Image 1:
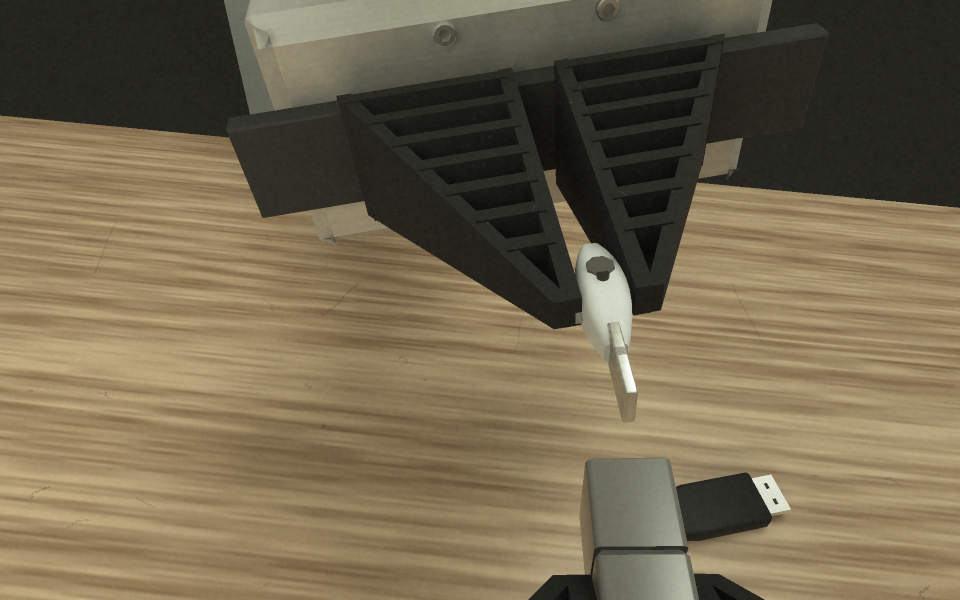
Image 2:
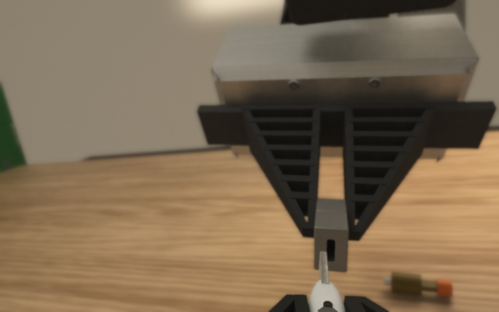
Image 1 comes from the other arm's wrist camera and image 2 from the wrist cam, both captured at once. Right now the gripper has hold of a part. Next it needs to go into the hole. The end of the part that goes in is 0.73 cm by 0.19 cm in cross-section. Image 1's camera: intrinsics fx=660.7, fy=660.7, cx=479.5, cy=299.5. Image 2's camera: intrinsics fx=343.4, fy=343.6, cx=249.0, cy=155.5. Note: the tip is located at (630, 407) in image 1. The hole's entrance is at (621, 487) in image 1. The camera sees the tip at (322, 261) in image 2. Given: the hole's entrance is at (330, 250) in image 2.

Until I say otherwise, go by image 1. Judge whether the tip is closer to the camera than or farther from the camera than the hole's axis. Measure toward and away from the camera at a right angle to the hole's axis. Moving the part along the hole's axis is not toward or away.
Closer
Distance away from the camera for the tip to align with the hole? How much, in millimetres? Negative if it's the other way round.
2.4
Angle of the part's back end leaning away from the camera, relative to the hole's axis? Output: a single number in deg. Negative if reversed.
1.6
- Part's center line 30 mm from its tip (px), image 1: (594, 269)
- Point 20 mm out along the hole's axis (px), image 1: (604, 369)
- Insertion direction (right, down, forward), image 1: [-0.02, 0.72, -0.70]
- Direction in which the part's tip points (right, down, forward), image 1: [0.04, 0.69, -0.73]
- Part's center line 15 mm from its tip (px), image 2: (325, 298)
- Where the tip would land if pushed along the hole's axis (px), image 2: (323, 242)
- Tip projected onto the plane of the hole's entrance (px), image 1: (641, 476)
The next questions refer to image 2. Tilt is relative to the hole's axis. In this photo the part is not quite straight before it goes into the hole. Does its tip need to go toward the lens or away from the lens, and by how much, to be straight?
Away from the lens, 2.3°
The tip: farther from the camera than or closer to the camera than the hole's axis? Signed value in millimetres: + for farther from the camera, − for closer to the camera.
-2.9
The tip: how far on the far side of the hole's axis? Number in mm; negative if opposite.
-2.9
